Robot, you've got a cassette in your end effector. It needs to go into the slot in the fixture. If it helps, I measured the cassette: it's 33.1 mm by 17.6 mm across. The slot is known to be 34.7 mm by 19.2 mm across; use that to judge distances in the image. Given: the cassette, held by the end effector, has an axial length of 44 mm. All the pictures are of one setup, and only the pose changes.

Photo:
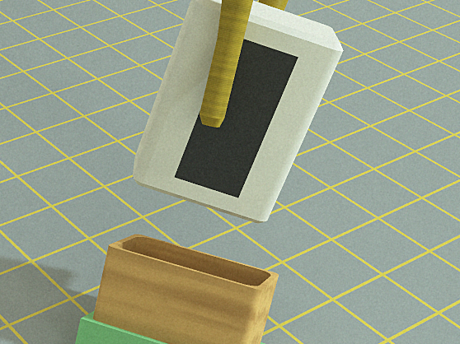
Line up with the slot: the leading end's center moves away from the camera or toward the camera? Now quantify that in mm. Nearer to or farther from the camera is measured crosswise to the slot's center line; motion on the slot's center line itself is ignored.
Toward, 5.2 mm

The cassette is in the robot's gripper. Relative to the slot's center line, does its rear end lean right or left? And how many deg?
Right, 8 degrees

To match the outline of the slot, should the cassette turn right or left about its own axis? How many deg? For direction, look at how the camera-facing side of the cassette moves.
Left, 20 degrees
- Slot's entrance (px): (194, 260)
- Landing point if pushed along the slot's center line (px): (183, 252)
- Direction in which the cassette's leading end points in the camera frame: [-0.29, 0.82, 0.49]
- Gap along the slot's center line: 15.2 mm

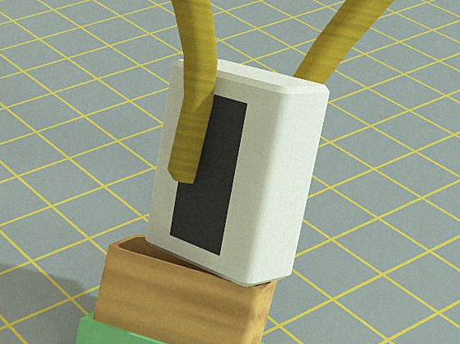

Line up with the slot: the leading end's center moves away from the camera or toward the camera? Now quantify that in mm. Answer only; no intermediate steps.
Away, 0.5 mm

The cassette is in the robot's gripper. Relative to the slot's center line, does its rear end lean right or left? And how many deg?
Left, 4 degrees

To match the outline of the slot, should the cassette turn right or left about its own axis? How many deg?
Right, 25 degrees
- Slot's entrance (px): (194, 260)
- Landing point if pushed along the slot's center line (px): (214, 265)
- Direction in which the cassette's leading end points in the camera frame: [-0.12, 0.92, 0.37]
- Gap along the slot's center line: 1.2 mm

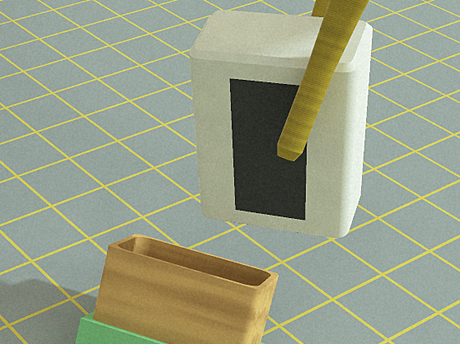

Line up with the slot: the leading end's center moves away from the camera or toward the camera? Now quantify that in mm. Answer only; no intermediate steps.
Away, 2.9 mm

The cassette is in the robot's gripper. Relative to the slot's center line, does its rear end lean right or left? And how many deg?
Left, 12 degrees

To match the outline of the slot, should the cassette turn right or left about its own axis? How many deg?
Left, 1 degree
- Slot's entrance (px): (194, 260)
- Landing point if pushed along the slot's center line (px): (261, 278)
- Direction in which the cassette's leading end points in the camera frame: [0.15, 0.69, 0.71]
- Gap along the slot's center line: 17.4 mm

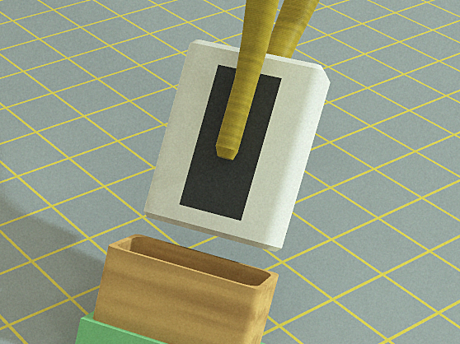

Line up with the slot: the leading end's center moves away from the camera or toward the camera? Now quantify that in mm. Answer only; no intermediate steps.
Toward, 11.9 mm

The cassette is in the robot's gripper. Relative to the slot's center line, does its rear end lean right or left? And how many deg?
Right, 2 degrees

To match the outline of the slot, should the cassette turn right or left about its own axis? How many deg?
0 degrees
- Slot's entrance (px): (194, 260)
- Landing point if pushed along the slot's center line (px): (207, 252)
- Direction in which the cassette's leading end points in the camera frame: [-0.26, 0.96, 0.11]
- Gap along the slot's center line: 4.6 mm

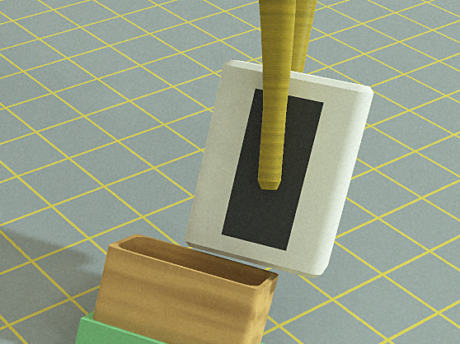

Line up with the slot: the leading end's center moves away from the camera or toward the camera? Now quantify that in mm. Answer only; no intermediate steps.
Toward, 7.3 mm

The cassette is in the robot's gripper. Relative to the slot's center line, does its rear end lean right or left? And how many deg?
Left, 1 degree

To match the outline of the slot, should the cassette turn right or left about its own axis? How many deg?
Left, 2 degrees
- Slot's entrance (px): (194, 260)
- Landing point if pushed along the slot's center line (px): (252, 267)
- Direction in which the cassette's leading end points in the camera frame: [-0.18, 0.94, 0.28]
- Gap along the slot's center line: 2.6 mm

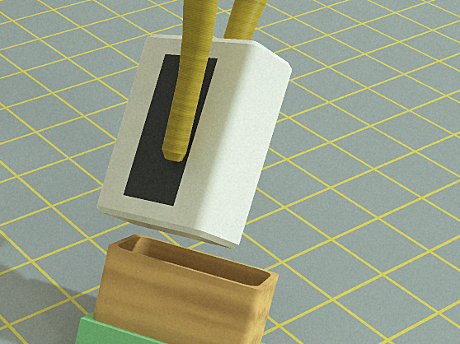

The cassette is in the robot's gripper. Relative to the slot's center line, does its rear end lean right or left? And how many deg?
Right, 3 degrees

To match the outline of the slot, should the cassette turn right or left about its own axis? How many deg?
Right, 25 degrees
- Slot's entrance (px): (194, 260)
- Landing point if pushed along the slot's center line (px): (159, 252)
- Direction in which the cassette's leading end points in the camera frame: [-0.28, 0.96, 0.04]
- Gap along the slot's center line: 5.6 mm

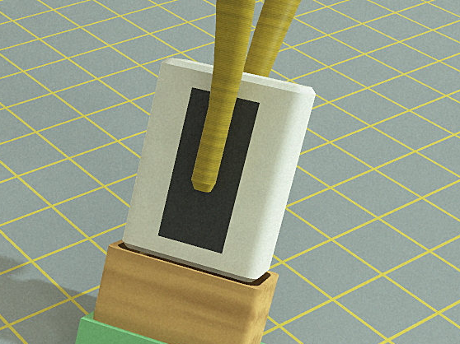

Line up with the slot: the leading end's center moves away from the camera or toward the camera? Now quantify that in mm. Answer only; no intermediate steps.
0.0 mm

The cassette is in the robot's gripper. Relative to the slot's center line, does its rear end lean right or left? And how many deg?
0 degrees

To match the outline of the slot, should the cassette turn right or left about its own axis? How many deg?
0 degrees
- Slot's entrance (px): (194, 260)
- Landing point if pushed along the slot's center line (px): (194, 260)
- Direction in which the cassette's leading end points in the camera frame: [-0.20, 0.94, 0.28]
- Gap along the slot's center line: 0.1 mm
